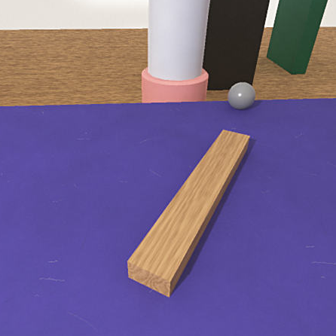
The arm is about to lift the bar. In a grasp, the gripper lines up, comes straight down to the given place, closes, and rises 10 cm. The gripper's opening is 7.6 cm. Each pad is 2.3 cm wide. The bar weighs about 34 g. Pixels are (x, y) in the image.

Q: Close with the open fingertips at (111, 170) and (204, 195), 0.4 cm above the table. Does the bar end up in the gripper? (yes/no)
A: no
